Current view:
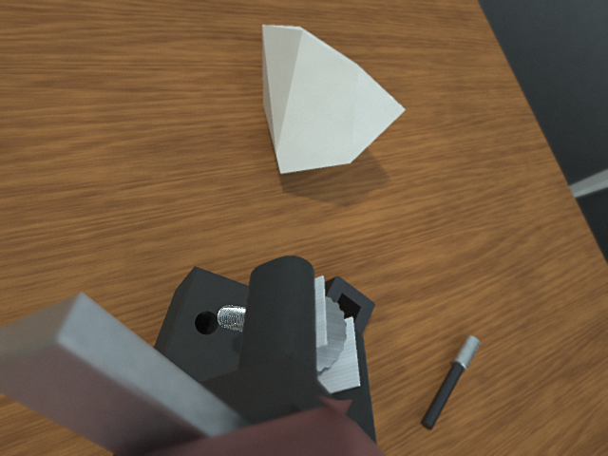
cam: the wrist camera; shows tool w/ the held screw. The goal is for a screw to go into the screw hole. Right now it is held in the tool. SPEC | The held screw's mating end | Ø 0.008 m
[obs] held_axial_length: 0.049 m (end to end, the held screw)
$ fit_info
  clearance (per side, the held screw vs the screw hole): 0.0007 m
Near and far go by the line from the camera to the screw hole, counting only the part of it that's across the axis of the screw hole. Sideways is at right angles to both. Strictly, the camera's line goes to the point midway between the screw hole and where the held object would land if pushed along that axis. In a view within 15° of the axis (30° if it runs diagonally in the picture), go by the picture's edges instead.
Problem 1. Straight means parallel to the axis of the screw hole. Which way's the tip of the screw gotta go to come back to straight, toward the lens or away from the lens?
Away

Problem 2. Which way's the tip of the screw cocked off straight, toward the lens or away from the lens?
Toward

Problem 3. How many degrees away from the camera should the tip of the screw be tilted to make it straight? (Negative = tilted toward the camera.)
4.4°

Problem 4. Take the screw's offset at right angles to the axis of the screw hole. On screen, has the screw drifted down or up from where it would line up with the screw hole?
Down

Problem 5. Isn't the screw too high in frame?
No

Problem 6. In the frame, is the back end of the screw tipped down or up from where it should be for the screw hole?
down
